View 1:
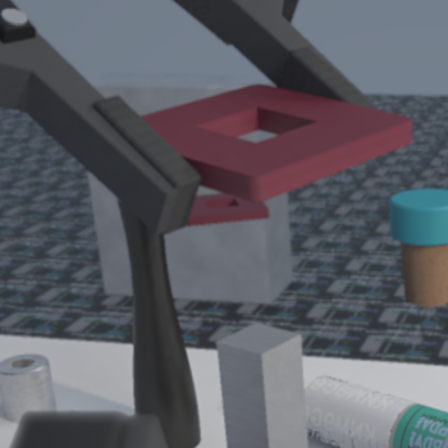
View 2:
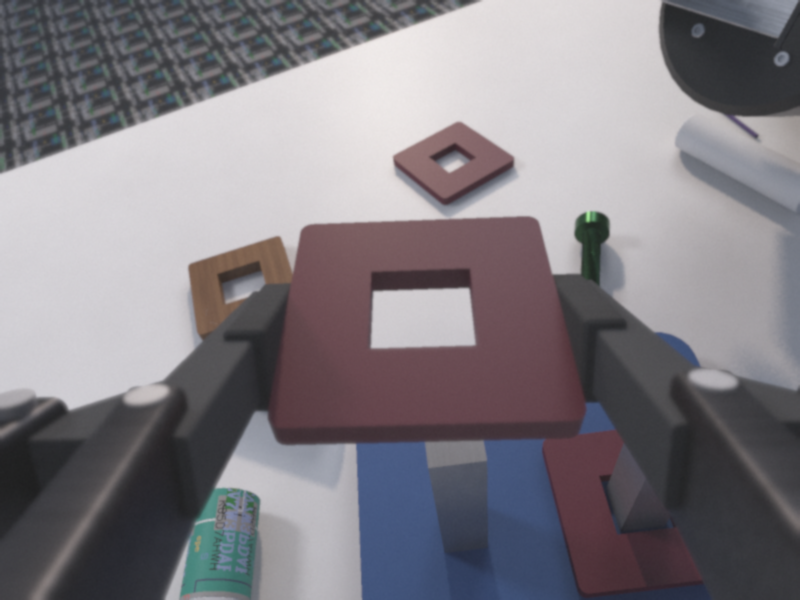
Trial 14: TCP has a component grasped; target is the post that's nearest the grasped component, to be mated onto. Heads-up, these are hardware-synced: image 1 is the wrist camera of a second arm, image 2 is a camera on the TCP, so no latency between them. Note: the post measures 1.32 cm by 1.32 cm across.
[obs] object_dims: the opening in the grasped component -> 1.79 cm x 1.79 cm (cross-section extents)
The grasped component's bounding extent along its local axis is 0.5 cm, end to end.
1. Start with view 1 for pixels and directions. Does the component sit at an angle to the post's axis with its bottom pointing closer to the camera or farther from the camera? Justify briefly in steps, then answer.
Bottom at [258, 148]
10 mm back along its center line: [254, 100]
If it were straight, that would be at [254, 99]
The difference has a component of 0.8 px closer to the camera
At about 0.83 px/mm, that's 0.8 / 0.83 = 1.0 mm
Its upper end leans asin(1.0 / 10) = 6° that way, so its bottom points farther from the camera
Answer: farther
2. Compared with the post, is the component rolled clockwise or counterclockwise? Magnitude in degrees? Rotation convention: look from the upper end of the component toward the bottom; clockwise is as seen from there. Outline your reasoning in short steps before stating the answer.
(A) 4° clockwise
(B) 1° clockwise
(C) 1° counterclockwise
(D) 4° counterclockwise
Across its bottom, its midline runs from [171, 178] to [333, 122]
Matched to the post, that would run from [177, 179] to [327, 121]
So it's rolled about 4° clockwise
Answer: A
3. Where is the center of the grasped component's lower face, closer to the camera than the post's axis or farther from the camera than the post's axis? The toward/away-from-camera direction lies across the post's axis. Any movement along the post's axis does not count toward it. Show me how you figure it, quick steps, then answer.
View 1: bottom at [258, 148], post at [258, 338]
View 2: bottom at [422, 325], post at [453, 437]
Let g be the gap along the axis, d the offset away from view 1's camera, and s the offset to the right in view 1
s ≈ 3.1 mm
In view 1 it looks 39.5 mm out along the axis: 0.93 g + 0.38 d = 39.5
In view 2 it looks 19.6 mm out along the axis: 0.45 g - 0.64 d + 0.63 s = 19.6
Solving: g = 41.7 mm, d = 1.8 mm
Answer: farther
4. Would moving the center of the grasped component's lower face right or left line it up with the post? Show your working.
Bottom at [258, 148], post at [258, 338]
Gap along the axis ≈ 41.9 mm
Pushed straight on, it lands at [272, 334]
Its miss has a component of 14.0 px right
Scale that way ≈ 4.52 px/mm
Offset = 14.0 / 4.52 = 3.1 mm
Answer: left
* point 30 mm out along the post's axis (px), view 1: [248, 206]
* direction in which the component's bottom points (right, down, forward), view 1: [0.00, 0.87, 0.49]
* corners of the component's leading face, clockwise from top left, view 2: [305, 243], [534, 235], [583, 439], [272, 446]
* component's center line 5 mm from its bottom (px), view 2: [421, 306]
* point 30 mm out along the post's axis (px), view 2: [445, 365]
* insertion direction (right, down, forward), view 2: [0.12, 0.63, 0.76]
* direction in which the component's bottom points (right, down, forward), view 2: [0.05, 0.69, 0.72]
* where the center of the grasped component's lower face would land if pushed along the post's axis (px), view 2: [438, 434]
